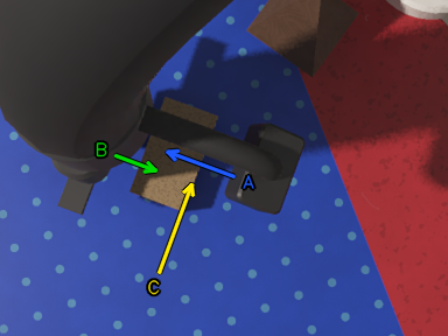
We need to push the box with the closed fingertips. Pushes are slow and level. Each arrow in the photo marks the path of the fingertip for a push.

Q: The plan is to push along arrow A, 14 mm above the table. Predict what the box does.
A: It slides along with almost no turn.
